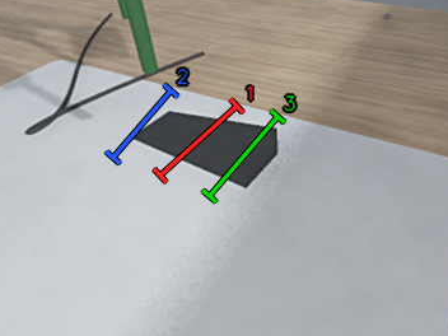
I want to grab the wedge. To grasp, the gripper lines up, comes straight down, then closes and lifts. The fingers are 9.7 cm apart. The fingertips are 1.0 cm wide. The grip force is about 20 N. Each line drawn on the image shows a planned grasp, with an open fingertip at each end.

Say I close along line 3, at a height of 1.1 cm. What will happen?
It's held firmly, and lifts cleanly.
